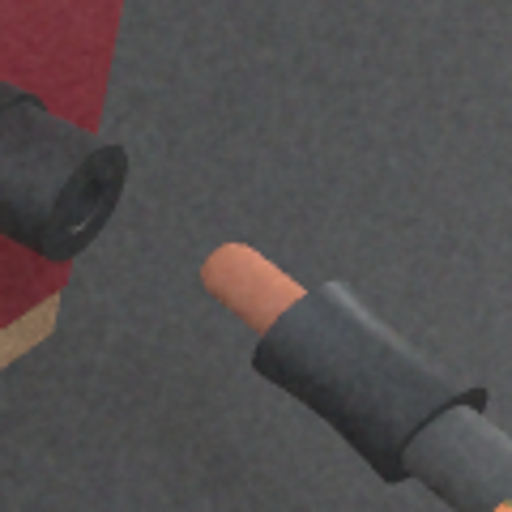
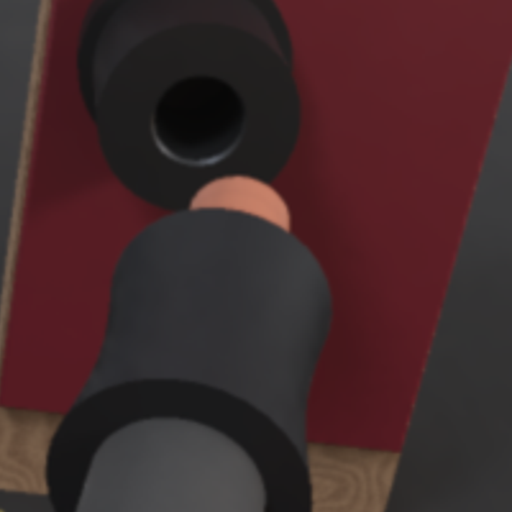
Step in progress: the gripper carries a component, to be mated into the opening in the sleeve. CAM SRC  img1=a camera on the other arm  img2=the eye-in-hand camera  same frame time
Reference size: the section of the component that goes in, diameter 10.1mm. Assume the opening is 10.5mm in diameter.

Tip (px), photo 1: [218, 261]
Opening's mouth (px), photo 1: [86, 204]
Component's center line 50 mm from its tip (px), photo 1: [464, 459]
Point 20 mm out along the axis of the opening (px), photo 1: [183, 252]
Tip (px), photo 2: [241, 211]
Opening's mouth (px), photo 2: [198, 120]
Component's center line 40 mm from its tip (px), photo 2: [185, 451]
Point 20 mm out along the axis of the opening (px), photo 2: [216, 188]
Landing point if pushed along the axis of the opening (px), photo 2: [215, 121]
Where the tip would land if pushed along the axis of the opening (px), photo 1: [92, 199]
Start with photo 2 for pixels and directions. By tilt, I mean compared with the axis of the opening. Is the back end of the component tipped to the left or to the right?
left
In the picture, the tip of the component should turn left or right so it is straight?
left
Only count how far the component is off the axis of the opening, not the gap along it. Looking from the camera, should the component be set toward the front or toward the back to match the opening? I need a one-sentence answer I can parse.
It should be set toward the front.
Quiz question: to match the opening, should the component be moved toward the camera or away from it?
Toward it
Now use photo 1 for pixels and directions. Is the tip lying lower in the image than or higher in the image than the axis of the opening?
Higher
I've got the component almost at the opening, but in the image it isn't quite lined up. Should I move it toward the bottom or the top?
bottom
